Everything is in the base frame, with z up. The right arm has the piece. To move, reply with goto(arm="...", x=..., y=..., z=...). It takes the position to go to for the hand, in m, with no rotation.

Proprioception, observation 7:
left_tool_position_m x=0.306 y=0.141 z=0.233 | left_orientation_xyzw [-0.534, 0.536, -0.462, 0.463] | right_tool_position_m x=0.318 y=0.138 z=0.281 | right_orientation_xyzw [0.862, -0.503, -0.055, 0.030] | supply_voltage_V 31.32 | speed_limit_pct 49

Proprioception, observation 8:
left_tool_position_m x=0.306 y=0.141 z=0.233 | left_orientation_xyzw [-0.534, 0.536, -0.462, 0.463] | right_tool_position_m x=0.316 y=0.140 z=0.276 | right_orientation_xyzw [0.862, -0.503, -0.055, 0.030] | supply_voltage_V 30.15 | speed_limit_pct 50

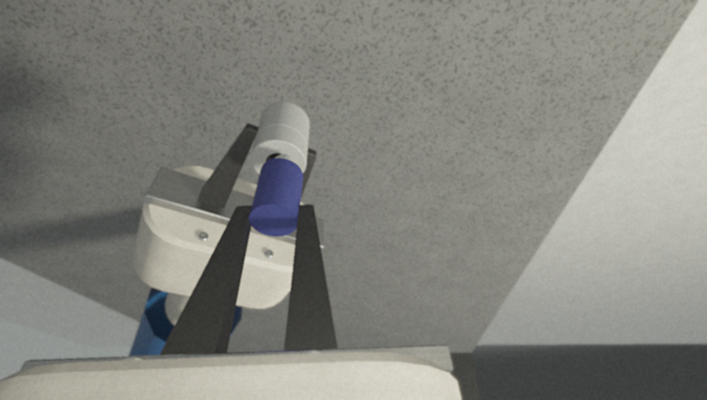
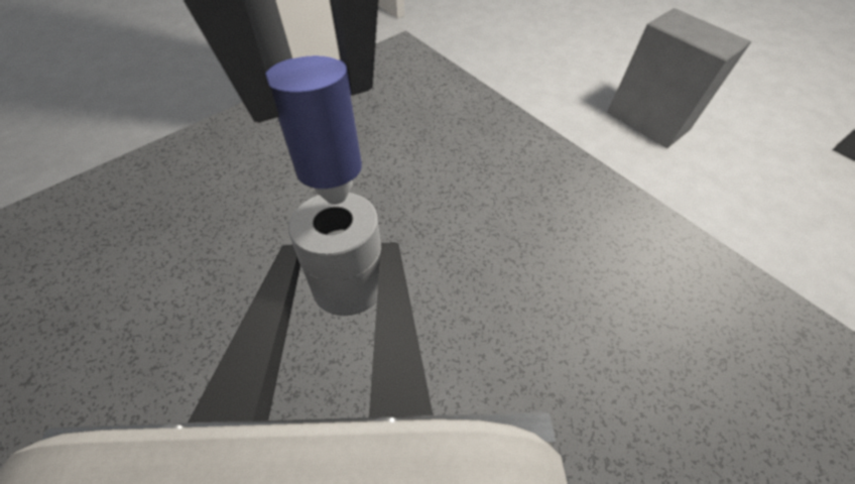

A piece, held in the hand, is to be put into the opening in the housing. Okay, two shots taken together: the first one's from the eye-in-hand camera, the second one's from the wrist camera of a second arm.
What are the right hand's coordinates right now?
x=0.316 y=0.140 z=0.276
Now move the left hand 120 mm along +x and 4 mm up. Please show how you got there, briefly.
Now at x=0.306 y=0.141 z=0.233
Move by x=0.120 y=0.000 z=0.004
x: 0.306 + 0.120 = 0.426
y: 0.141 + 0.000 = 0.141
z: 0.233 + 0.004 = 0.237
=> goto(arm="left", x=0.426, y=0.141, z=0.237)
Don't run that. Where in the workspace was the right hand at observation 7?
x=0.318 y=0.138 z=0.281
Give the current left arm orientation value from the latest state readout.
[-0.534, 0.536, -0.462, 0.463]
